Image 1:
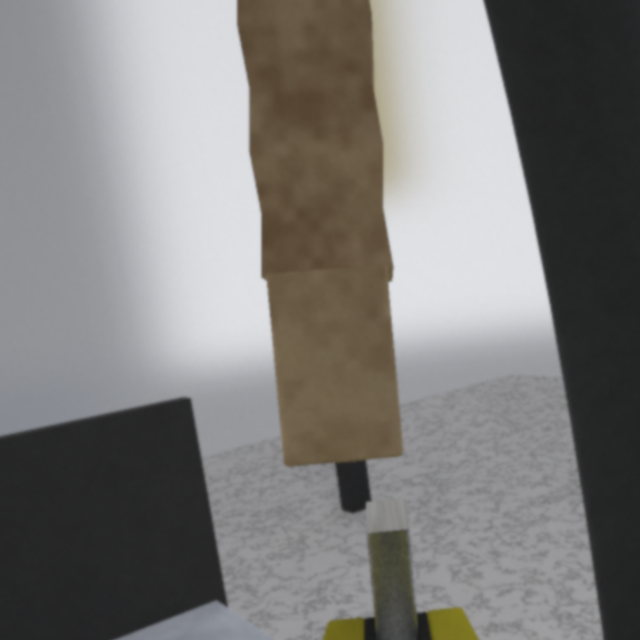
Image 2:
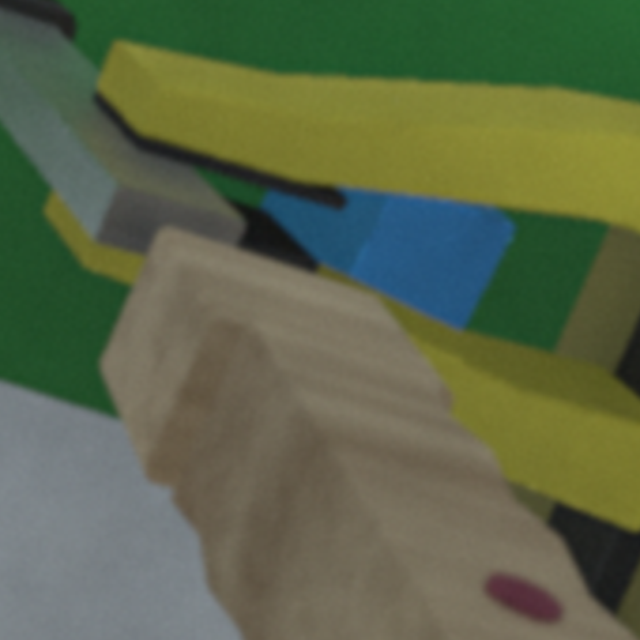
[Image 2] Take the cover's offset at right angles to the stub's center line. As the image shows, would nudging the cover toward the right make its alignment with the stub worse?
Yes
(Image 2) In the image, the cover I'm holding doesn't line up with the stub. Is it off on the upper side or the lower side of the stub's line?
lower
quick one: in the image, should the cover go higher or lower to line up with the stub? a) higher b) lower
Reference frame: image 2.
a
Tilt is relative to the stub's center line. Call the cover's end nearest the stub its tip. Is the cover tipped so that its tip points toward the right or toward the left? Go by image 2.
Its tip points toward the right.
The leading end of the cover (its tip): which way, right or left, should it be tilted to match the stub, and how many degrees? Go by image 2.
Left, 7.1°
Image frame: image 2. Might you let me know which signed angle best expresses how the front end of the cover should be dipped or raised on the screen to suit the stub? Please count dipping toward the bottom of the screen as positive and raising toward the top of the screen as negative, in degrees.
-3.7°
